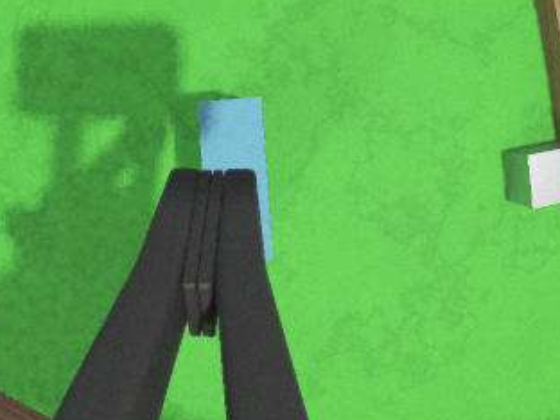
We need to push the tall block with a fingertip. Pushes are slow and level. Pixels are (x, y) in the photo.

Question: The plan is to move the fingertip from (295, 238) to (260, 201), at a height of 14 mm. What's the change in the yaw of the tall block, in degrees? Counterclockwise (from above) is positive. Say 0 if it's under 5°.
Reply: -10
